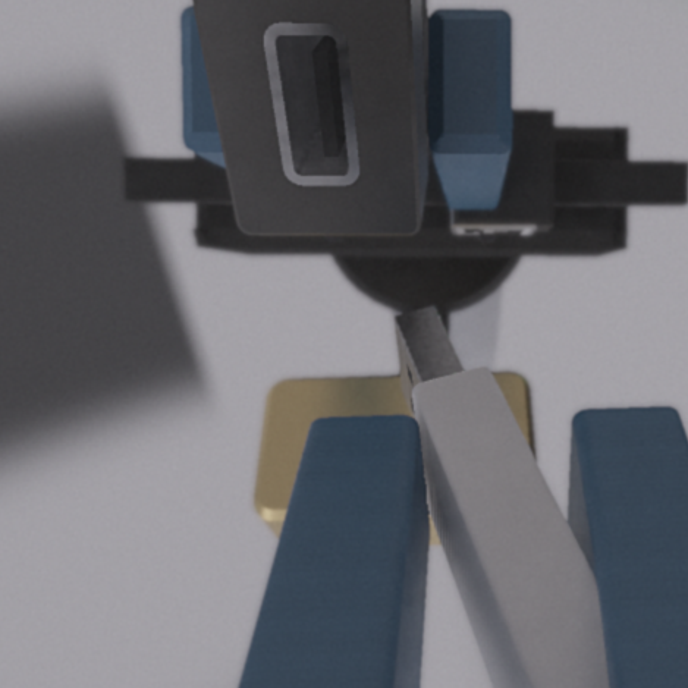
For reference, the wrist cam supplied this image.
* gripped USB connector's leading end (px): (417, 349)
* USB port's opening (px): (314, 109)
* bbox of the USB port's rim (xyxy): [273, 34, 350, 175]
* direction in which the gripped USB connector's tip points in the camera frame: [-0.35, -0.66, 0.66]
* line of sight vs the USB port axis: 21 degrees
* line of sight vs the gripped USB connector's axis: 47 degrees
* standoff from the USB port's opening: 1.8 mm
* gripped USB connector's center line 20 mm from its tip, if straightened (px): (401, 485)
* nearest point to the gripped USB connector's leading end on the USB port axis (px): (310, 115)
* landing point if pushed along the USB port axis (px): (418, 339)
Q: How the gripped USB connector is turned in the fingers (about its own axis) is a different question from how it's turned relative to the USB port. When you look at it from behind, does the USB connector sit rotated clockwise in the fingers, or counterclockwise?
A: clockwise
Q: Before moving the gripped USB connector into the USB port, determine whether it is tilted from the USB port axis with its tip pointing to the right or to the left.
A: left
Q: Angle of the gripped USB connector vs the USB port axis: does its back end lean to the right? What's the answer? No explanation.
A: yes
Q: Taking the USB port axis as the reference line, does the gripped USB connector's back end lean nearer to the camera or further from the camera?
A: further
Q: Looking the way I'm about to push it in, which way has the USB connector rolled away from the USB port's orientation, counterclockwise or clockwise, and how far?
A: Counterclockwise, 2°.
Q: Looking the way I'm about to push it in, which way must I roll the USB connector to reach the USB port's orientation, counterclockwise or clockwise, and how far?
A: Clockwise, 2°.
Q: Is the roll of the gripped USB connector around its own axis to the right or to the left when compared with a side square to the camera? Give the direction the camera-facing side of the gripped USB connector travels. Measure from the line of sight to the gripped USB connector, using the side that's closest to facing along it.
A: right
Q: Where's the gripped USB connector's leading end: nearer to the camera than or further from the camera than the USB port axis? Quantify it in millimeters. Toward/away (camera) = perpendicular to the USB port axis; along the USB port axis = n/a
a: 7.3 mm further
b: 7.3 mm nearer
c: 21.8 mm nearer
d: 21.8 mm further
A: d
